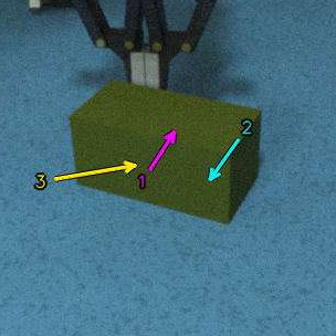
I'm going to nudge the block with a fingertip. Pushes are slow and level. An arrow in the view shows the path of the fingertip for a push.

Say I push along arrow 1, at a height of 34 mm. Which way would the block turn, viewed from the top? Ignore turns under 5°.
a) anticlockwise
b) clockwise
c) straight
a
